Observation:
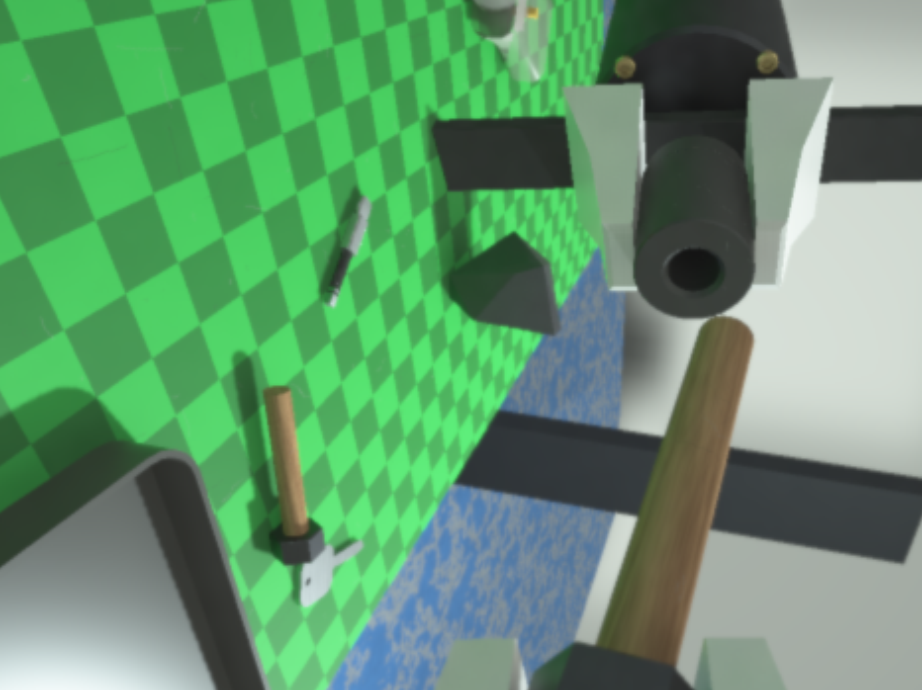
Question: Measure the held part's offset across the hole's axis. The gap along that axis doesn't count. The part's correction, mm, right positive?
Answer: -6.0 mm
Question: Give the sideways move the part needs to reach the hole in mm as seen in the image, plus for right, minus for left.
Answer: -6.0 mm
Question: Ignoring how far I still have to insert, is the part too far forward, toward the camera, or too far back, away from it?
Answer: It's too far forward.
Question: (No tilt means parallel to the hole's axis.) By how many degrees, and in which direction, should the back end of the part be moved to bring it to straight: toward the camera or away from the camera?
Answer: 4°, away from the camera
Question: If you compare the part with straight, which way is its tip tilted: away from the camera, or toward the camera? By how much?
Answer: Away from the camera, 4 degrees
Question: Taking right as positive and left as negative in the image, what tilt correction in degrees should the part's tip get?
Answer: -11°
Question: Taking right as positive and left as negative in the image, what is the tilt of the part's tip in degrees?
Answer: 11°
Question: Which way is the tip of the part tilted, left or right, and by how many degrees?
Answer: Right, 11 degrees
